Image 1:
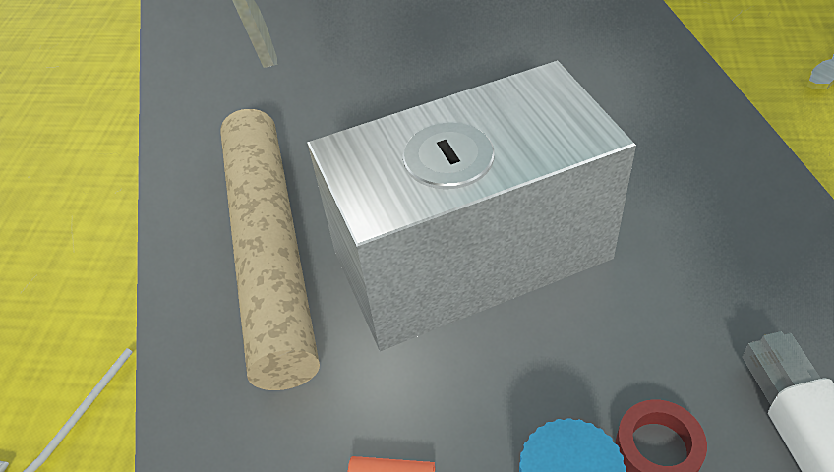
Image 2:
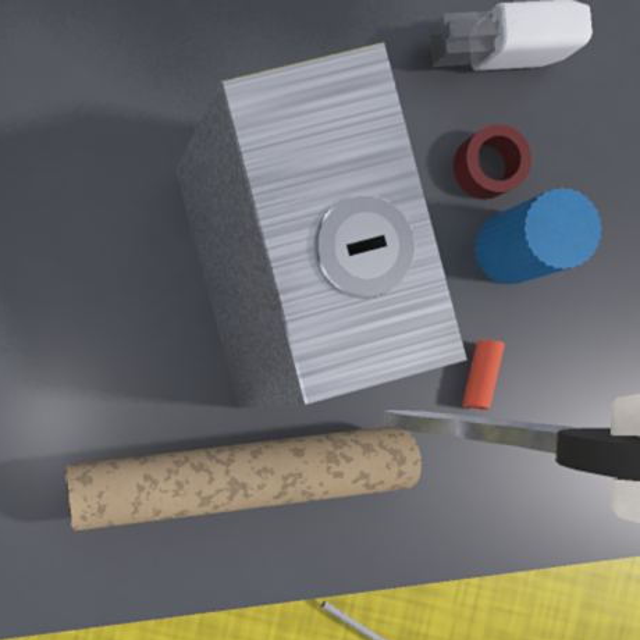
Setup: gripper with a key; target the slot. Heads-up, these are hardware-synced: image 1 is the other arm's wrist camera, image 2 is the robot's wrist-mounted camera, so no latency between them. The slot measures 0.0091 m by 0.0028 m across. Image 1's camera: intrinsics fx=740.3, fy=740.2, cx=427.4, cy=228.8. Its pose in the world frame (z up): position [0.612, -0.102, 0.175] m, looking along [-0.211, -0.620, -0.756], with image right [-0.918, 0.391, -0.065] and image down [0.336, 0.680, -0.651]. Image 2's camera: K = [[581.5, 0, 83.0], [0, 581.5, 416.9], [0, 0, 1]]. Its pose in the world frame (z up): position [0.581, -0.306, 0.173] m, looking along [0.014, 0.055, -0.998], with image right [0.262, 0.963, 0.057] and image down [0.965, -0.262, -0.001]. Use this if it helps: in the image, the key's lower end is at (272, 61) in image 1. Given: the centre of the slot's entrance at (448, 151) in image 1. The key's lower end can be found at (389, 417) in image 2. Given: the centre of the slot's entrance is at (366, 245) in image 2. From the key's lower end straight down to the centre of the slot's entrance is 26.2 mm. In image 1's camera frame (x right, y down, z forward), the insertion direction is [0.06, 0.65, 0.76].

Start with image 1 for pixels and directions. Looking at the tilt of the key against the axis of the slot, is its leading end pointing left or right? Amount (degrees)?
Right, 5.6°
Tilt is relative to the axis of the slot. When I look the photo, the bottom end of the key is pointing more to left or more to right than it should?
right
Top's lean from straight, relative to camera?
8.6° toward the camera.
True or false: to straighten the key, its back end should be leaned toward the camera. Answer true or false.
false
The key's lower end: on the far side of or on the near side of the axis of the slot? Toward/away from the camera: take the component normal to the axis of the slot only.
Far side
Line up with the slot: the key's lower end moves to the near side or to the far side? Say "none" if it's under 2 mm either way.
Near side
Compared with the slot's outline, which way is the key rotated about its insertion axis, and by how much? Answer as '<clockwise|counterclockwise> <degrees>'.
clockwise 14.5
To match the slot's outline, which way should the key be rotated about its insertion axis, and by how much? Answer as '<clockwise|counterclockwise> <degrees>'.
counterclockwise 14.5
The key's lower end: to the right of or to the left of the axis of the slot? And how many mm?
Left, 38.0 mm
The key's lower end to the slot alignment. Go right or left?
Right
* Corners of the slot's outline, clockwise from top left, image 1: (435, 142), (445, 139), (460, 161), (450, 165)
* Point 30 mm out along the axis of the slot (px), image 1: (442, 52)
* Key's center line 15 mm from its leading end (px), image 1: (250, 12)
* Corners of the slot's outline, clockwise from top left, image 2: (345, 244), (384, 234), (387, 246), (349, 256)
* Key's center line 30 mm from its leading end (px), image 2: (560, 439)
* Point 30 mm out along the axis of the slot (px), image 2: (461, 193)
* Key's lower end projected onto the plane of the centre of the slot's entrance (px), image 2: (320, 417)
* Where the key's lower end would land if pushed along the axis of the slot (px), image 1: (294, 145)
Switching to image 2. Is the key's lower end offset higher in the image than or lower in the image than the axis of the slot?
Lower
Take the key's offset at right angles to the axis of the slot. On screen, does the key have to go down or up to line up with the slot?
Up
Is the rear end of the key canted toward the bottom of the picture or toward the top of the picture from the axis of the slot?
Down
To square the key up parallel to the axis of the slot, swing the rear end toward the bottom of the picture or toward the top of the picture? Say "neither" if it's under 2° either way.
Up
